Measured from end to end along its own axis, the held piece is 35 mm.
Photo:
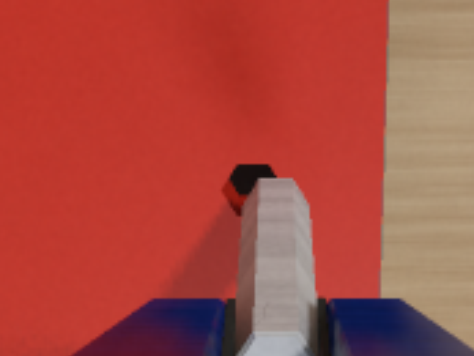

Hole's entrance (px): [253, 190]
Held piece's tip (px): [276, 203]
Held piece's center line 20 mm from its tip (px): [276, 285]
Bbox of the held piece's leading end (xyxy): [245, 177, 307, 230]
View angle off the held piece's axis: 22.6 degrees
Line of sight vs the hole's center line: 21.9 degrees
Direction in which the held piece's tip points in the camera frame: [-0.02, -0.29, 0.96]
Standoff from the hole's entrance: 7.5 mm
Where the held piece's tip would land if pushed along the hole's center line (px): [276, 179]
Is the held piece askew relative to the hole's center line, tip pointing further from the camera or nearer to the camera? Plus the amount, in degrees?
0.0 degrees
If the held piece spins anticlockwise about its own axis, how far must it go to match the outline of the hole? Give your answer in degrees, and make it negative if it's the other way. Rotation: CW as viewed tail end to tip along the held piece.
0.0
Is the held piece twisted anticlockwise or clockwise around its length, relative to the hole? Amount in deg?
0.0 degrees
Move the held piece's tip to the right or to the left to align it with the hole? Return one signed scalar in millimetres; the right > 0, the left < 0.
-2.7
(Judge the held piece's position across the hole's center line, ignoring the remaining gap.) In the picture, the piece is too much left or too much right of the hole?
Too much right
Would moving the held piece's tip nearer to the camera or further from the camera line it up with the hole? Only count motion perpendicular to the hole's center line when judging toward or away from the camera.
Further
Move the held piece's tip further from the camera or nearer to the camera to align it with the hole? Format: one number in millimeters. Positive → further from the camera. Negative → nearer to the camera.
1.5
